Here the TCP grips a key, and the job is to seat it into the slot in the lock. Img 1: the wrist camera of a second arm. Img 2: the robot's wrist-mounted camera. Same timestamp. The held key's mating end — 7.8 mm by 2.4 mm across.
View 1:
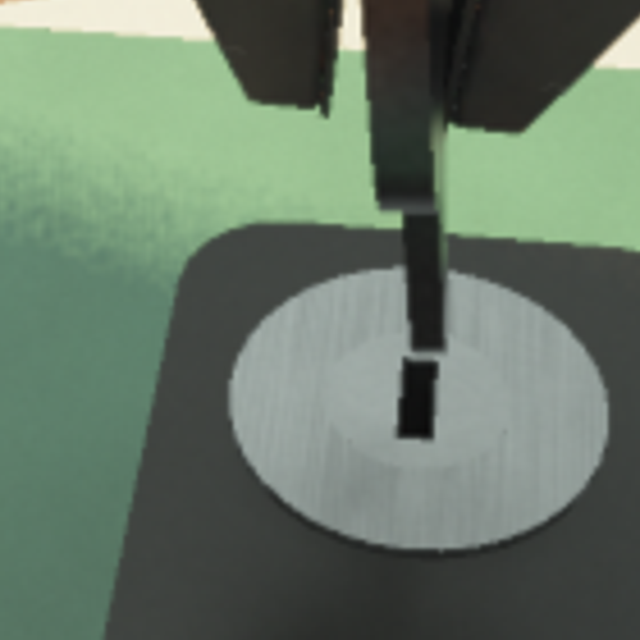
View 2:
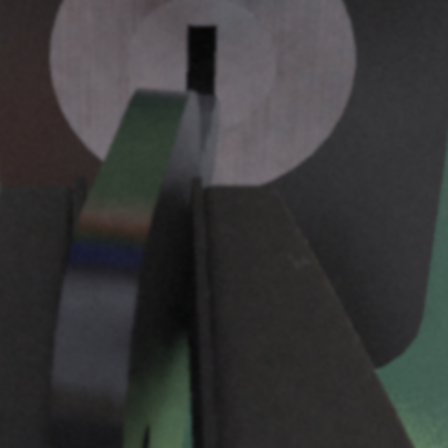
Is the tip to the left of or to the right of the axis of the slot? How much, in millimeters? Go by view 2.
1 mm right

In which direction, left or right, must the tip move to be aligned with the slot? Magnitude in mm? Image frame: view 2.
1 mm left

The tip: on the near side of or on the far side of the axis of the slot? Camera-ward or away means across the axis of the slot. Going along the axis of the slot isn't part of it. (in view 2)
Far side

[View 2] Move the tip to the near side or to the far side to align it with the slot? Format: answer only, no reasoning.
Near side

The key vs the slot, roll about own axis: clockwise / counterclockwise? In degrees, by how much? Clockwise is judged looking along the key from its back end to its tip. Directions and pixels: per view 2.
0°

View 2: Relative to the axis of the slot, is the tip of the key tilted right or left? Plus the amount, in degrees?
6° right

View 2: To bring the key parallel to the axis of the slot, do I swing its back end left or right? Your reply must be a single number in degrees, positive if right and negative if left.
6

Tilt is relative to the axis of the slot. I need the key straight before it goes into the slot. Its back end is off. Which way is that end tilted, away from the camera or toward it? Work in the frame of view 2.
Toward the camera.

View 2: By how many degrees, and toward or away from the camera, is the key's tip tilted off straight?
2 degrees, away from the camera.

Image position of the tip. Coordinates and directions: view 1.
(431, 342)

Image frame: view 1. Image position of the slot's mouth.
(417, 398)

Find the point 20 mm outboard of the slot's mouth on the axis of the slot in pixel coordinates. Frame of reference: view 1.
(439, 198)

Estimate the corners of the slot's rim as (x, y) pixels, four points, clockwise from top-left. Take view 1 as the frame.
(402, 357), (438, 360), (433, 441), (395, 438)

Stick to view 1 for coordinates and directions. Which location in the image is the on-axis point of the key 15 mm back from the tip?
(423, 178)

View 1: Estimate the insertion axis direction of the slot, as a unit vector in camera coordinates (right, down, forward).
[0.03, 0.68, 0.73]

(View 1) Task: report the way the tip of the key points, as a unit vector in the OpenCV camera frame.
[0.13, 0.71, 0.69]

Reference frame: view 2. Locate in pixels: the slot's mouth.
(201, 65)

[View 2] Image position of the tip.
(206, 111)

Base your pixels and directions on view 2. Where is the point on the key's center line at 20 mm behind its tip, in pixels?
(172, 234)

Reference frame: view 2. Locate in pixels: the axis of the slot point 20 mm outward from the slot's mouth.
(198, 177)

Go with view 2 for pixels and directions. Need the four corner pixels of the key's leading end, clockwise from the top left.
(192, 98), (220, 100), (219, 125), (192, 122)

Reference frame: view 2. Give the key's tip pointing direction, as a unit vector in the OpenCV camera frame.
[0.18, -0.40, 0.90]

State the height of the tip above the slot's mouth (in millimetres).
7

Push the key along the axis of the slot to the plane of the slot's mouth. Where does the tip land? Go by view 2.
(206, 75)

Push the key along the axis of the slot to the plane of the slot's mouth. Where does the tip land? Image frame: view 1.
(423, 409)

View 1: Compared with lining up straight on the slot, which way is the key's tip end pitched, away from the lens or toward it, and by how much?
Toward the lens, 2°

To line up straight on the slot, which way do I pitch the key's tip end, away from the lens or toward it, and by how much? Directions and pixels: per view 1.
Away from the lens, 2°
